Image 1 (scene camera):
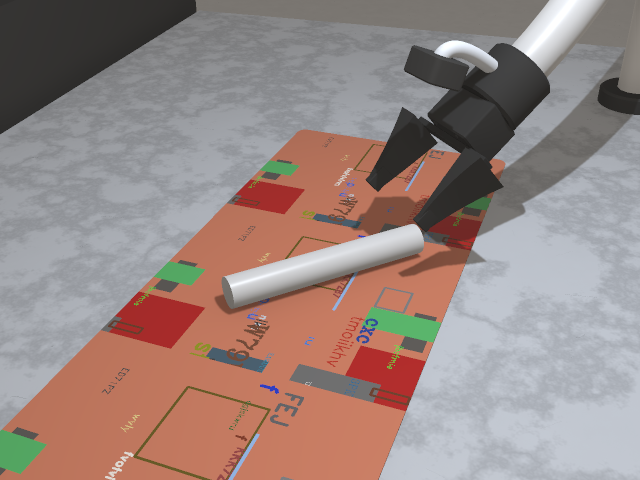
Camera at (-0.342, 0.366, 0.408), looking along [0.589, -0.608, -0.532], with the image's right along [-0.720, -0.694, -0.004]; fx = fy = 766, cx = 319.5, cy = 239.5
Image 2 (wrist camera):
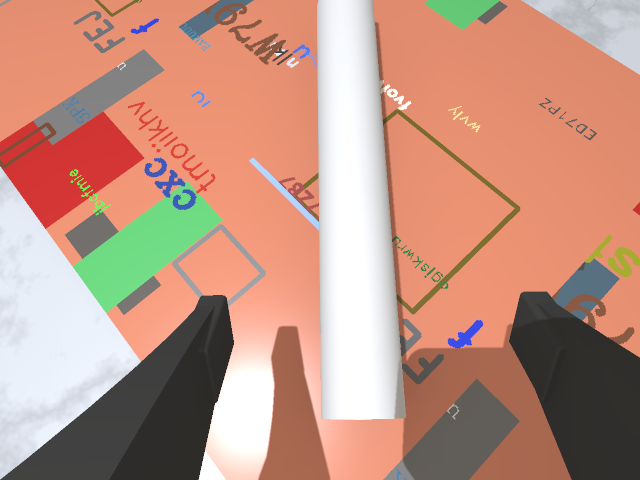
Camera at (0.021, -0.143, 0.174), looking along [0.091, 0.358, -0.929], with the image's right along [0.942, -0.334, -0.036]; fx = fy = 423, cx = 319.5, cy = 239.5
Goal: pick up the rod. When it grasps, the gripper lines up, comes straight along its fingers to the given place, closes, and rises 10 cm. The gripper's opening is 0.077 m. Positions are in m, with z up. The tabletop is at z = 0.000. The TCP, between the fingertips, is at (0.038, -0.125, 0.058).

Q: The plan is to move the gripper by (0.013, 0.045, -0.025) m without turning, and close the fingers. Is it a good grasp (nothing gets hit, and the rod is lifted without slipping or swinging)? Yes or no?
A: No

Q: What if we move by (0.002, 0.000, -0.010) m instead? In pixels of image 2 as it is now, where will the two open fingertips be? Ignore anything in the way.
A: (243, 323) and (504, 320)

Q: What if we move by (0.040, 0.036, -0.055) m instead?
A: (326, 234) and (505, 231)

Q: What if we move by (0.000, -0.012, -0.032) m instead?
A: (262, 372) and (494, 371)

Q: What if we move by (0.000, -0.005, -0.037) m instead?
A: (259, 354) and (479, 352)

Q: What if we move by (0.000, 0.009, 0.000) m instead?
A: (222, 290) and (497, 287)
